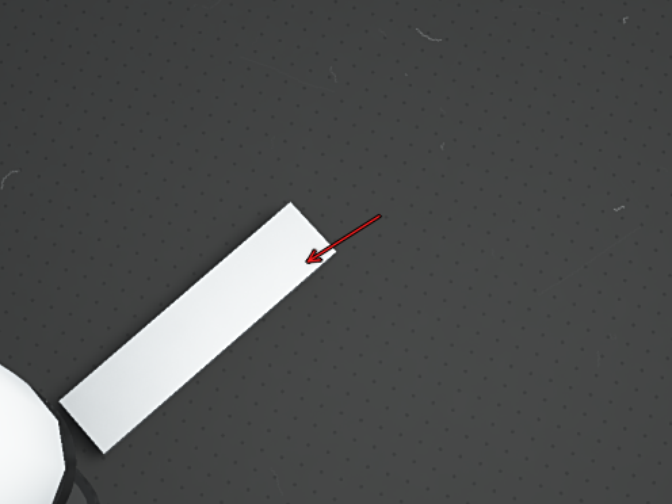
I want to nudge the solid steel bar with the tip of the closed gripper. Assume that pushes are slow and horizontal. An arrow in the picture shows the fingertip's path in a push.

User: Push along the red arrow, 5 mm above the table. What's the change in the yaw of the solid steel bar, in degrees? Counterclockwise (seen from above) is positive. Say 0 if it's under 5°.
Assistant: 0

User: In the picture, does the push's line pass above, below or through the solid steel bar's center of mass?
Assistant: Through it

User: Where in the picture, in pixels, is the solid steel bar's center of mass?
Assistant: (198, 328)
